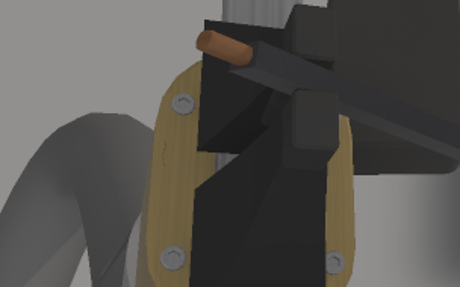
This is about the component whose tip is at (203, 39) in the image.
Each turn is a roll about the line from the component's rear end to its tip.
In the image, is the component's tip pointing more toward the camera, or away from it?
Toward
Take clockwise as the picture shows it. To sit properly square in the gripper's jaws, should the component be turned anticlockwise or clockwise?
Anticlockwise
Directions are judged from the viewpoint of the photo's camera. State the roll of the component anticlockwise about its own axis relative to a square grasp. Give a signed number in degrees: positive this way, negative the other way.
-15
